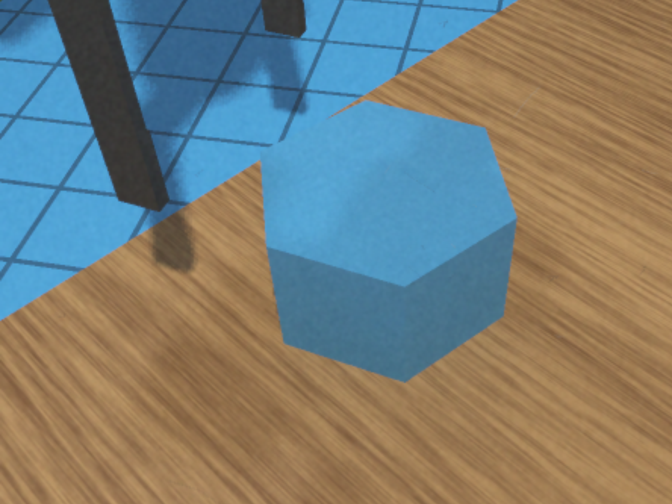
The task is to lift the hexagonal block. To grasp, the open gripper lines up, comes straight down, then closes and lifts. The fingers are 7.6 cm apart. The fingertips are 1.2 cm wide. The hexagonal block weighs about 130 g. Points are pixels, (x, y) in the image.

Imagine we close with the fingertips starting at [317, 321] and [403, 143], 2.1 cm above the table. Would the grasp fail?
No.
